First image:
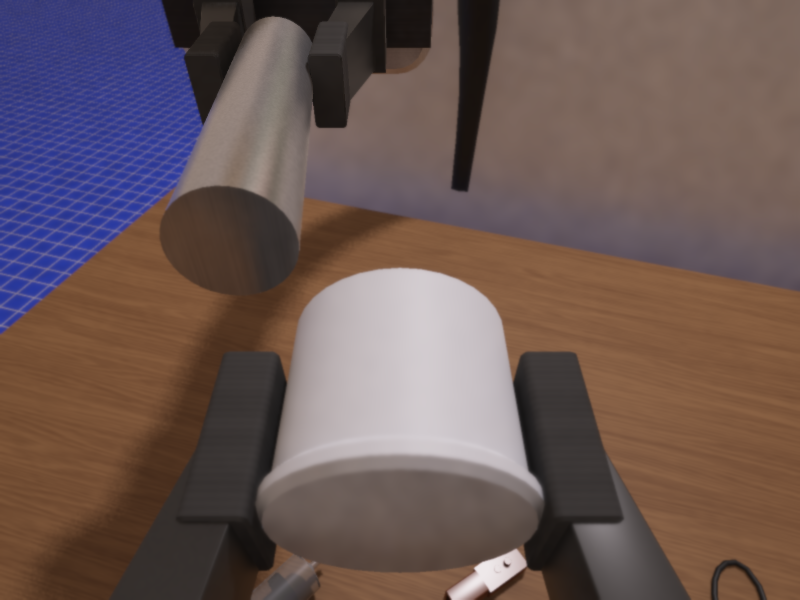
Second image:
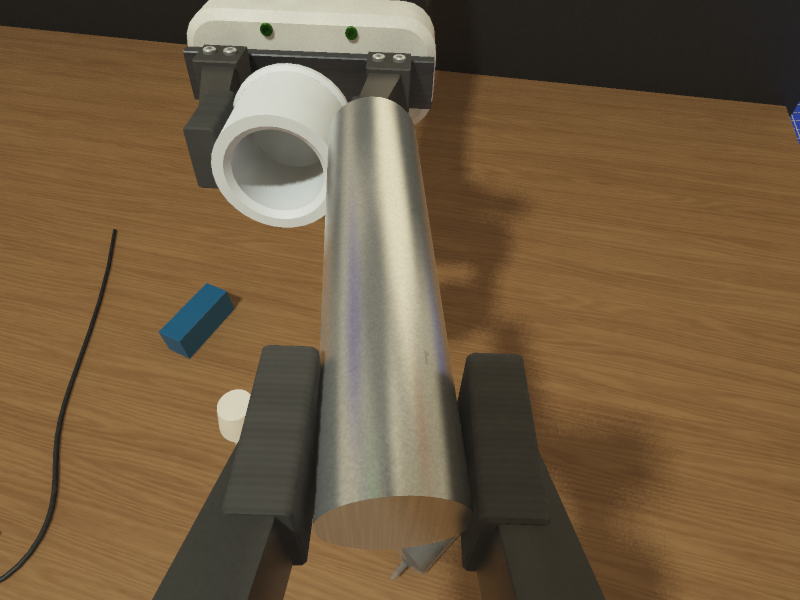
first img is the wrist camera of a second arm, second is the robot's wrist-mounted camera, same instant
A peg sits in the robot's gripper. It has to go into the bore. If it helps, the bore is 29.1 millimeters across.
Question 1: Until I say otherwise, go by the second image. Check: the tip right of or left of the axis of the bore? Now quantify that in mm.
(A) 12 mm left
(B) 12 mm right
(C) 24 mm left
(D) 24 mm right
D
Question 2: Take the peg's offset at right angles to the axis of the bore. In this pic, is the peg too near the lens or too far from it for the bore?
Too near
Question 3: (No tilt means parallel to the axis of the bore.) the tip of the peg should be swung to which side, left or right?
right
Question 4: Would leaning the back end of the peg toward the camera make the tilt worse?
No
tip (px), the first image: (231, 245)
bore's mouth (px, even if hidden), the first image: (400, 343)
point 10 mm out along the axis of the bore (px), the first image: (400, 305)
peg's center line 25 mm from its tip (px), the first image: (248, 176)
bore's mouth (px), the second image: (276, 175)
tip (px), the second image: (372, 137)
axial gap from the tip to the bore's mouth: 8 mm
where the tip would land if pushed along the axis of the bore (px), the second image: (373, 124)
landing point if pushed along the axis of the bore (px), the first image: (220, 275)
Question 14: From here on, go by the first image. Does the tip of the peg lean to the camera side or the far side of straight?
It leans to the camera side, by 6°.
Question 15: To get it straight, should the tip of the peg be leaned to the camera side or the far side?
Lean it 6° to the far side.
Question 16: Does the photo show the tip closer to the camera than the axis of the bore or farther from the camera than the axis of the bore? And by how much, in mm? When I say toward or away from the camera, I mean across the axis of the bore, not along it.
12 mm closer
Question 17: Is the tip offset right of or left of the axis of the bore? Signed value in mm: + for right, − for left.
-34
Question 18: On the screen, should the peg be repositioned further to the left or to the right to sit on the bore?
It should be repositioned further to the right.
